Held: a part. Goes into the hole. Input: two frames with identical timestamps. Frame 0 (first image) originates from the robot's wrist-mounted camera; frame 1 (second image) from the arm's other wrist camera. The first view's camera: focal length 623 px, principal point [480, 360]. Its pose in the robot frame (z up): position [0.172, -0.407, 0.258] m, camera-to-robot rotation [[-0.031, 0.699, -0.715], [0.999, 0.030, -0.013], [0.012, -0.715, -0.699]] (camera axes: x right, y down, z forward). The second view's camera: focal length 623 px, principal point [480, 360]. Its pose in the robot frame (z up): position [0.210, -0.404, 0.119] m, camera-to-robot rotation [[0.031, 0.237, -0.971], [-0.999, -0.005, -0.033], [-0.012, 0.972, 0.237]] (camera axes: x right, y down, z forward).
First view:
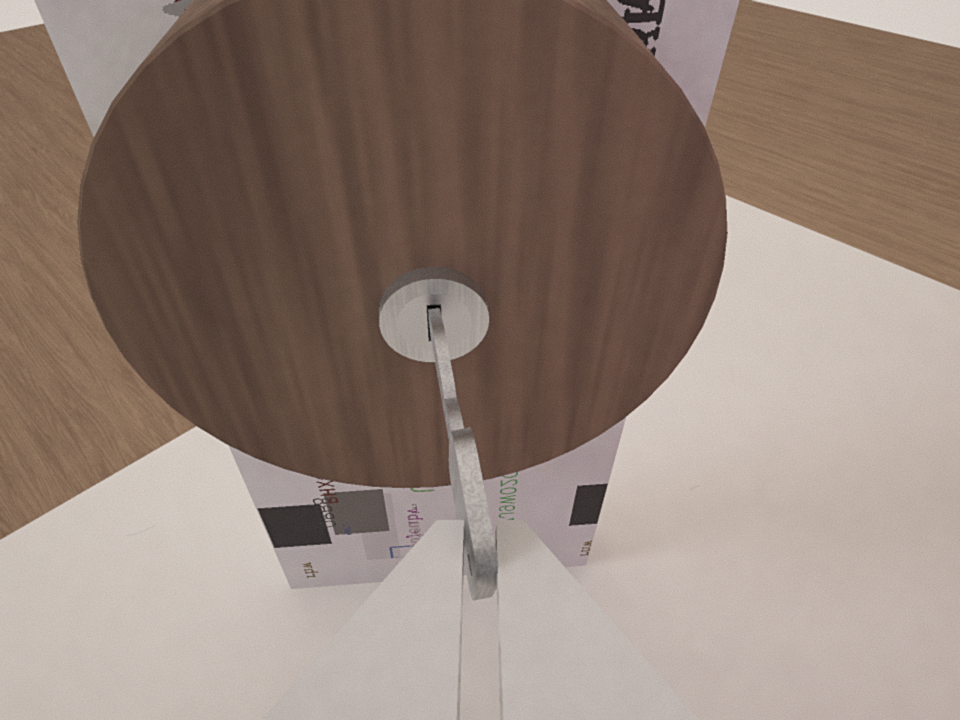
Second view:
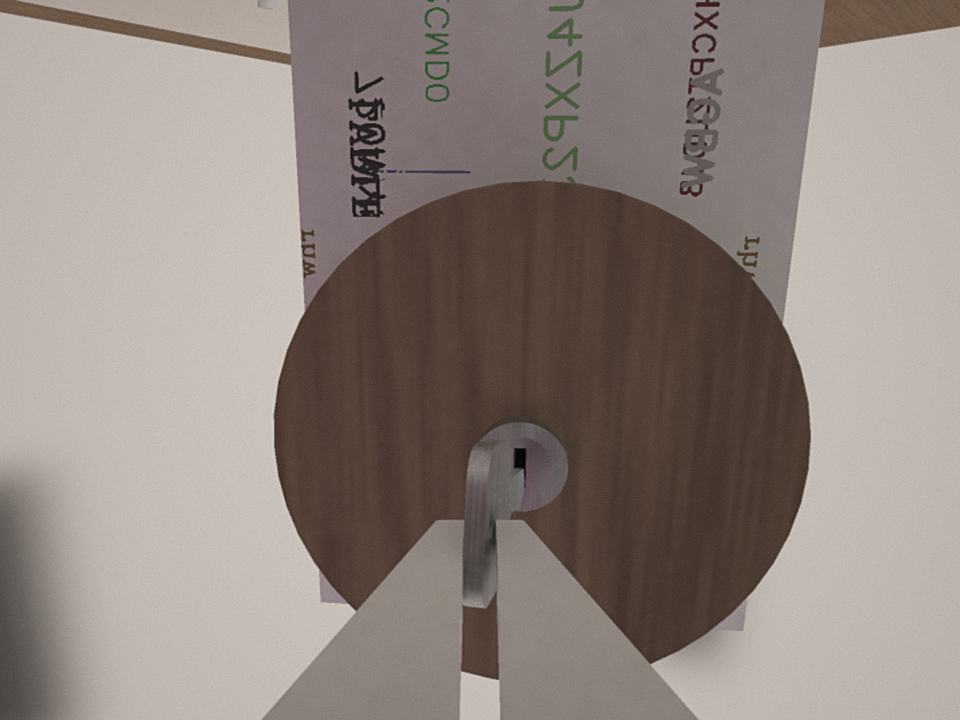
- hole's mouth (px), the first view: [434, 323]
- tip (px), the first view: [433, 312]
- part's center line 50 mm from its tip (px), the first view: [482, 579]
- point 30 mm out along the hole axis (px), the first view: [441, 441]
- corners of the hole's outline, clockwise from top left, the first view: [426, 304], [441, 304], [442, 340], [428, 341]
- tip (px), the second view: [519, 487]
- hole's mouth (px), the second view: [519, 467]
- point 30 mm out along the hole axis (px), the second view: [514, 534]
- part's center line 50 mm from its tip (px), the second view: [477, 528]
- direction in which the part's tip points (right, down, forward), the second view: [0.19, 0.08, 0.98]
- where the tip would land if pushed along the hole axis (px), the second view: [519, 484]
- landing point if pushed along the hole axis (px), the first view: [433, 307]
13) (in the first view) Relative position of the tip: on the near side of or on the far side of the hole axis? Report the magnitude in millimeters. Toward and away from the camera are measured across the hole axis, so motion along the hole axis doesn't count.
near side, 4.0 mm
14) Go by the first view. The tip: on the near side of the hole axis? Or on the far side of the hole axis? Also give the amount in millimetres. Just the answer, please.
near side, 4.0 mm
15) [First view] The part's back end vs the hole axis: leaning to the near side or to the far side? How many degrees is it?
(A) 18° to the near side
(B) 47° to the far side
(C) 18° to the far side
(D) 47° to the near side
C
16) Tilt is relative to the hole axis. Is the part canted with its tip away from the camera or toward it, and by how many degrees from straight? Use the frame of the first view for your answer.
Tip toward the camera, 18°
